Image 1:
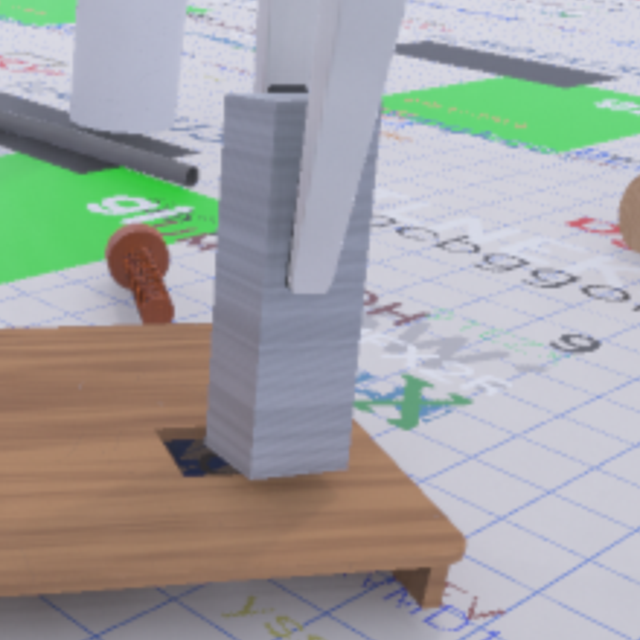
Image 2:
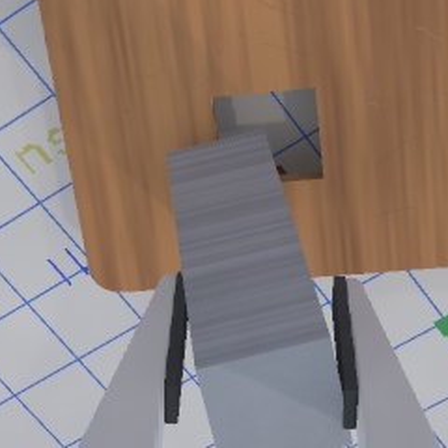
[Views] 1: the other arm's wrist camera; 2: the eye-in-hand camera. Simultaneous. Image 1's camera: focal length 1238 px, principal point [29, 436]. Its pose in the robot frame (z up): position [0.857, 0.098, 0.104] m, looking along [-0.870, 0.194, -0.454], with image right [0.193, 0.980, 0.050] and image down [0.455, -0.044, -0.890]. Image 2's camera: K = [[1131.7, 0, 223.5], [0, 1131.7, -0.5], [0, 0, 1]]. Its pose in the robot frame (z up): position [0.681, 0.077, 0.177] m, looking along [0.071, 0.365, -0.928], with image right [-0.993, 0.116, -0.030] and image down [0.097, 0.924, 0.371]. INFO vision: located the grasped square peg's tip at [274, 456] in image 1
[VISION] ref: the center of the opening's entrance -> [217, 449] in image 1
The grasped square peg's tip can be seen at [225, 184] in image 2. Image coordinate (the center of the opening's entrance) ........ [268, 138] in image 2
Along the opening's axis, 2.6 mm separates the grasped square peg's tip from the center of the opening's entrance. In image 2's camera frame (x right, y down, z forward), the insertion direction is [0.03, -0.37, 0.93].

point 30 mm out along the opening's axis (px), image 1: [241, 274]
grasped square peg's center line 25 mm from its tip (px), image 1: [286, 300]
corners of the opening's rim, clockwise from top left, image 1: [153, 428], [249, 424], [285, 472], [183, 477]
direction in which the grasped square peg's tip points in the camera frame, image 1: [-0.01, 0.94, 0.33]
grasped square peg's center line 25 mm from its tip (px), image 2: [244, 269]
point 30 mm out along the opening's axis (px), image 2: [269, 242]
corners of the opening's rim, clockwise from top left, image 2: [211, 97], [315, 87], [323, 178], [223, 186]
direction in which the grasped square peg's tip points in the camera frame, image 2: [-0.11, -0.34, 0.93]
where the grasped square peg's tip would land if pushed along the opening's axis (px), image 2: [225, 176]
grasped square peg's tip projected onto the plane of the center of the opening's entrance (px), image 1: [272, 470]
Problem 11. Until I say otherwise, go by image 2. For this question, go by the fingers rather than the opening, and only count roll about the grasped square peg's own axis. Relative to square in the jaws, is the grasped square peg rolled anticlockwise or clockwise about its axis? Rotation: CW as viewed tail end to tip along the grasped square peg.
anticlockwise
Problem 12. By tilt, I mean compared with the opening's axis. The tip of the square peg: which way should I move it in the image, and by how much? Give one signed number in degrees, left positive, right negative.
-8.1°
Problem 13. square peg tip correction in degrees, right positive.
8.1
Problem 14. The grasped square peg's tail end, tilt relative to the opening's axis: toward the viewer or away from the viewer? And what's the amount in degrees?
2.0° toward
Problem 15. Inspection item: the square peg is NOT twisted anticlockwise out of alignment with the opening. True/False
False
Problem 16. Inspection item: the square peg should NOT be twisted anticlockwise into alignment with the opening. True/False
True
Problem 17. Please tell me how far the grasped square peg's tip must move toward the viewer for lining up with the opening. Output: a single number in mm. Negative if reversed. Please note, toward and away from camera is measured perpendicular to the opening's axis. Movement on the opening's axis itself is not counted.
7.3
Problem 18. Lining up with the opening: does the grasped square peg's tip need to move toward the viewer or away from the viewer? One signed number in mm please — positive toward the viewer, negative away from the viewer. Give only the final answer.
7.3
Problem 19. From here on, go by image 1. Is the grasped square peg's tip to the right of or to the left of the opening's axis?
right
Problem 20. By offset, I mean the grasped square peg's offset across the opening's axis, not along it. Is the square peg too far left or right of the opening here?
right
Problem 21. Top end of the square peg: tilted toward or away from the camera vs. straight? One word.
away
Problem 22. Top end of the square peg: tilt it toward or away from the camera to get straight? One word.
toward
